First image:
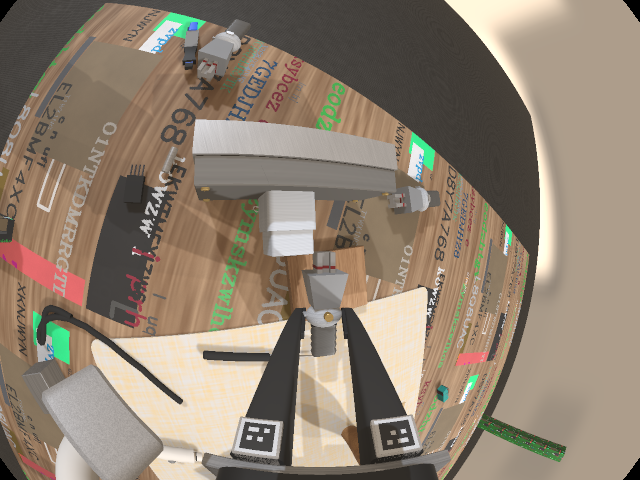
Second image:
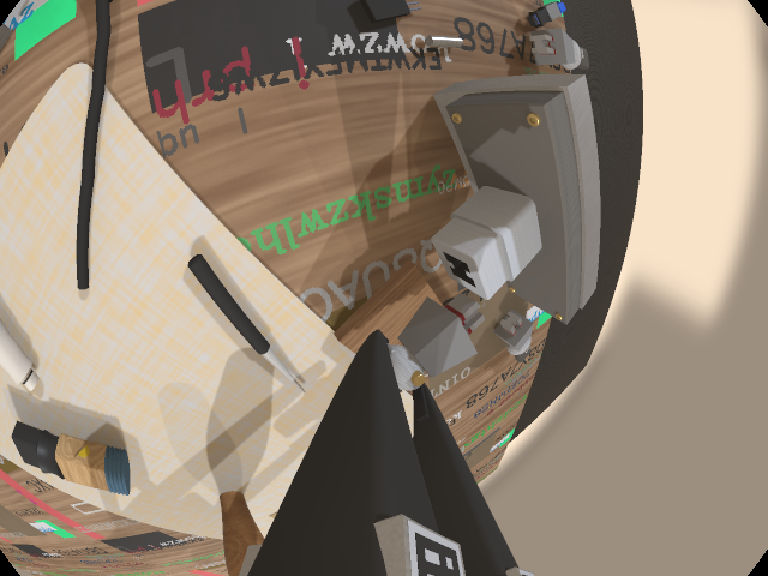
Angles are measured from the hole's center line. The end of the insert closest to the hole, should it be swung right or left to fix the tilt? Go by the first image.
It should be swung left.
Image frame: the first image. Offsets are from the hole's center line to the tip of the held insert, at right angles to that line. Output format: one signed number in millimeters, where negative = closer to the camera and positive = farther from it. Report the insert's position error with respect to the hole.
11
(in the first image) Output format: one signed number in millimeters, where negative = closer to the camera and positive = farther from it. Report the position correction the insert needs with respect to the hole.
-11
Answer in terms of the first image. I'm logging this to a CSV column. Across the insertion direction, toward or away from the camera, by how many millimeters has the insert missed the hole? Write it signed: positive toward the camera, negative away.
-11
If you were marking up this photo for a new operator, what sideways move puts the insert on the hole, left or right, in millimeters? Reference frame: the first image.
Left, 24 mm
